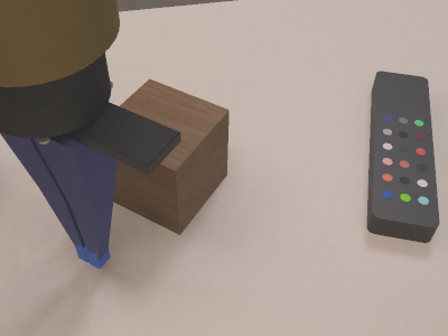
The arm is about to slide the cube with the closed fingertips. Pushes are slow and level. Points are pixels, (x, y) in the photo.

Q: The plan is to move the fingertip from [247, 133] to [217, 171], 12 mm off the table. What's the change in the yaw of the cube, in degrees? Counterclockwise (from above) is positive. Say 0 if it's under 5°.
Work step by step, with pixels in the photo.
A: In the photo, it goes mostly down.
The center of mass is at [164, 155]. Projected to the push's height, it's at [166, 175].
The push's line passes right of the center of mass.
Pushing down, right of the center of mass, turns it clockwise.
Answer: -9
